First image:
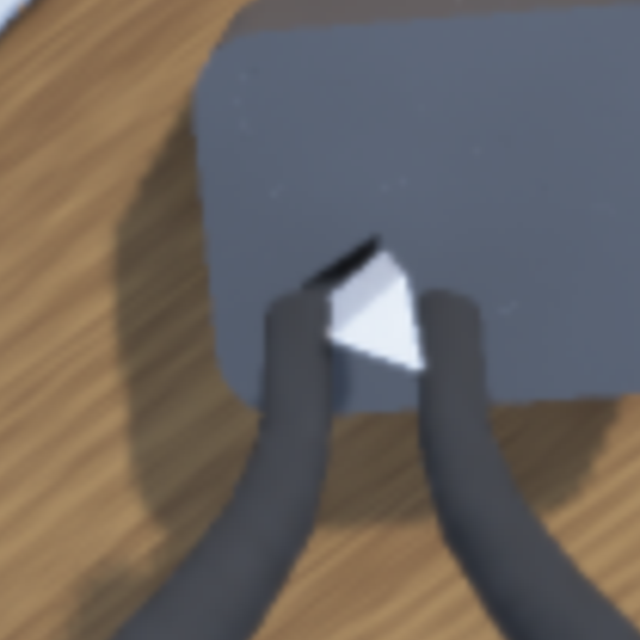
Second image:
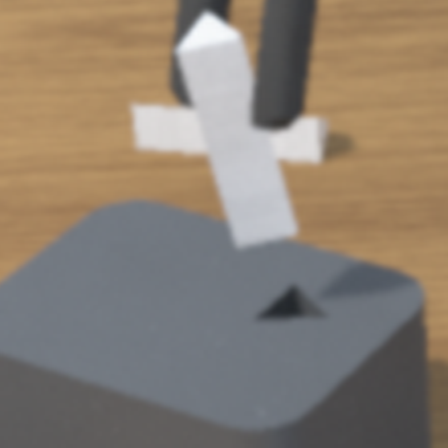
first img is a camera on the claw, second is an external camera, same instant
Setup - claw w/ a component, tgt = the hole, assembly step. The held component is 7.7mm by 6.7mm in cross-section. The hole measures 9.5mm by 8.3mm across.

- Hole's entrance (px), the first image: (354,282)
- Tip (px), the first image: (368,295)
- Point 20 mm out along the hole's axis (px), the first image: (347,340)
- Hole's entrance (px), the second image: (292,306)
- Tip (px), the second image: (266,230)
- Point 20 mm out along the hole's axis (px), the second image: (282,168)
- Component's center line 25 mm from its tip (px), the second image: (217,64)
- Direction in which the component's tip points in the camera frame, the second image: [0.20, 0.75, 0.63]
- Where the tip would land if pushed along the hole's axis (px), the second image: (272,309)
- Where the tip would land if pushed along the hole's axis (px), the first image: (371,263)
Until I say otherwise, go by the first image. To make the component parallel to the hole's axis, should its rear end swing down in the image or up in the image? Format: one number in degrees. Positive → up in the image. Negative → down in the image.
-10.3
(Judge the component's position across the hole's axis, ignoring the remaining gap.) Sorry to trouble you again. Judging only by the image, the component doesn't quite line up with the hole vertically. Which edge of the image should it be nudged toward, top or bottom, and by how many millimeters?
Bottom, 1.9 mm
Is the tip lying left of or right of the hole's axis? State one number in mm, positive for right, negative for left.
1.7
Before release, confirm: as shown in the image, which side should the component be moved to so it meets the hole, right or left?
Left
